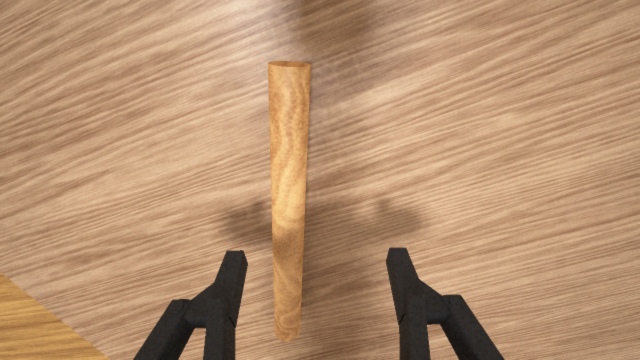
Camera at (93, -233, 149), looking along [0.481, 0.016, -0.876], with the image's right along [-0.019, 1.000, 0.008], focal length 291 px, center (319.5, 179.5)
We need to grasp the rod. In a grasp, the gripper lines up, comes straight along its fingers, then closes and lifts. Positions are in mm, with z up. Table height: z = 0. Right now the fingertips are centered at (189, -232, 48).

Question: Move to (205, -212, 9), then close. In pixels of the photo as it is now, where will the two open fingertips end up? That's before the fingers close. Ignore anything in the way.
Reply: (295, 230) and (403, 229)

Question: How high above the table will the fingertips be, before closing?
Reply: 9 mm

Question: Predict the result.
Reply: A finger hits the rod on the way in.

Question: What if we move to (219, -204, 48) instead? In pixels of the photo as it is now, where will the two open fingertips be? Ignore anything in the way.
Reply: (305, 301) and (432, 298)

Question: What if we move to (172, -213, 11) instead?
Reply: (291, 186) and (411, 184)
